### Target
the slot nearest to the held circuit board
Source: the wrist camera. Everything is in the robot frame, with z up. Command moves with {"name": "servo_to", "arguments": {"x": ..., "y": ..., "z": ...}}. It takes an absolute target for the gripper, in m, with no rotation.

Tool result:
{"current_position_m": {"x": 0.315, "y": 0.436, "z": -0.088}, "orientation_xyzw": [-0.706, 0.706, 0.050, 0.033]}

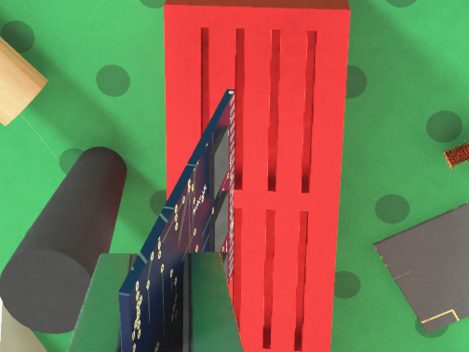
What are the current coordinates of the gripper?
{"x": 0.315, "y": 0.436, "z": -0.088}
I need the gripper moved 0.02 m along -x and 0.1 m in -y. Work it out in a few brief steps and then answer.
Now at {"x": 0.315, "y": 0.436, "z": -0.088}
Move by {"x": -0.020, "y": -0.100, "z": 0.000}
x: 0.315 - 0.020 = 0.295
y: 0.436 - 0.100 = 0.336
z: -0.088 + 0.000 = -0.088
So: {"name": "servo_to", "arguments": {"x": 0.295, "y": 0.336, "z": -0.088}}
